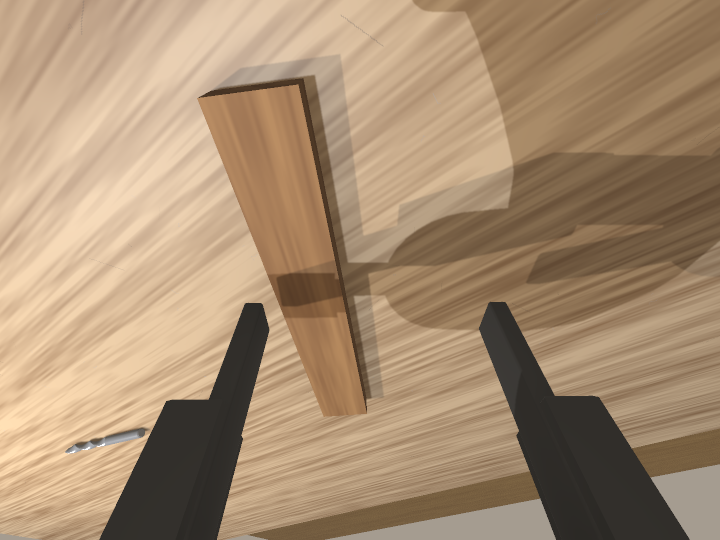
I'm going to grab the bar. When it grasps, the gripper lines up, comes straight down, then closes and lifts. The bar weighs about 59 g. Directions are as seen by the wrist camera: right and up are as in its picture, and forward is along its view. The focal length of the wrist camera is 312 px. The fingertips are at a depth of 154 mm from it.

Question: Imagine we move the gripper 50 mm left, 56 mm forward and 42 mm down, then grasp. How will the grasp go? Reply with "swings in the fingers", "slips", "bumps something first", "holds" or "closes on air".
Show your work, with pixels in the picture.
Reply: Open fingertips: [217, 366] and [375, 365]
Their height above the table: 7 mm
Way in: clear.
The fingers overlap it by 5 mm from their tips.
Width at the pads: 33 mm
Once gripped, the pads press on it head-on.
Weight: about 59 g
Center of mass: [317, 311], 52 mm horizontally from the middle of where it's gripped
The pads can hold that.
Answer: holds
